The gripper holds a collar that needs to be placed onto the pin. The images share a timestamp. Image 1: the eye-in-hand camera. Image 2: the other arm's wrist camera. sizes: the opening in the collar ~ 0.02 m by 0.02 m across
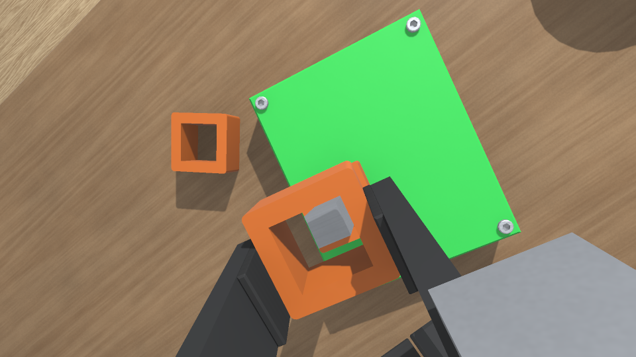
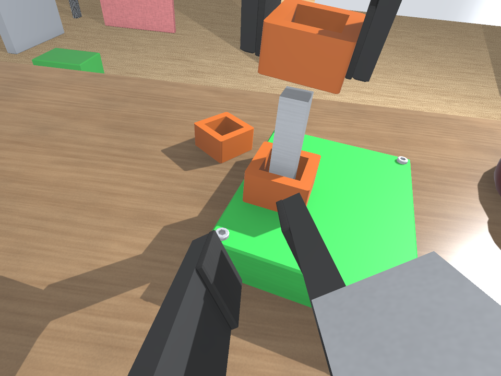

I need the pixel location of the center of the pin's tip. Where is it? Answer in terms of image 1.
(327, 225)
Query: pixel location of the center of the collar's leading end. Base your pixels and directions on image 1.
(324, 226)
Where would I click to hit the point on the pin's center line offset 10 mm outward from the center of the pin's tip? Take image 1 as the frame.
(322, 232)
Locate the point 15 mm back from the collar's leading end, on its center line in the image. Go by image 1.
(321, 242)
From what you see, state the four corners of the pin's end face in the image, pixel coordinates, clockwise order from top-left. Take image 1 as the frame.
(304, 216), (335, 202), (350, 235), (318, 248)
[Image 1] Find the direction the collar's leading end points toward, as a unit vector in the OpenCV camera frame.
[0.07, -0.15, 0.99]
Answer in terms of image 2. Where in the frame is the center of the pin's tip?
(297, 93)
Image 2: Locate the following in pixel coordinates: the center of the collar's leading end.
(306, 66)
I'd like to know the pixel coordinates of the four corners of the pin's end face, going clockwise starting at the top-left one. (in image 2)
(286, 85), (313, 91), (308, 102), (279, 96)
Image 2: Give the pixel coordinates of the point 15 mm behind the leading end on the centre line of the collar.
(315, 26)
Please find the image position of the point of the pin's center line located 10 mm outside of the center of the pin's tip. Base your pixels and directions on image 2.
(301, 69)
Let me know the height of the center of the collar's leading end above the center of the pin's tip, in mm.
11 mm
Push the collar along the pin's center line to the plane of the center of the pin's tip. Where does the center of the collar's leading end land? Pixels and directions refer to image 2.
(301, 93)
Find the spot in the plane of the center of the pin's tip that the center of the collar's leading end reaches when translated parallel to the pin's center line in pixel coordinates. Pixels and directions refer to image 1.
(329, 219)
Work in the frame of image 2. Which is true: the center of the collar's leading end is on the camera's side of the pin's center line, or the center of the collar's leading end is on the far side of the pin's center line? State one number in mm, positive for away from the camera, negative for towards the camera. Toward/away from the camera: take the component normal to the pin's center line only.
+1
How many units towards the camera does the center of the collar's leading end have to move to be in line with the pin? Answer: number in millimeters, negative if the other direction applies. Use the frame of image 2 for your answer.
+1
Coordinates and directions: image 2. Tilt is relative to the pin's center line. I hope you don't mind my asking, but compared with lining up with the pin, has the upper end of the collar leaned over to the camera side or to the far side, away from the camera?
Camera side
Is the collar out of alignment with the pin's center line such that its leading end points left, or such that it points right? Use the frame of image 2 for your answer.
left
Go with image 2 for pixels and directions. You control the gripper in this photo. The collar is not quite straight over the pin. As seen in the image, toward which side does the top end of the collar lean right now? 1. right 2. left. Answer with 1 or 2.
1
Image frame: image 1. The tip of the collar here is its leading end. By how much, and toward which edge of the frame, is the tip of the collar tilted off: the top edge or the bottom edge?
4° toward the top edge
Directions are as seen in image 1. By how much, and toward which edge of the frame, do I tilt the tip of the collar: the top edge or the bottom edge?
4° toward the bottom edge
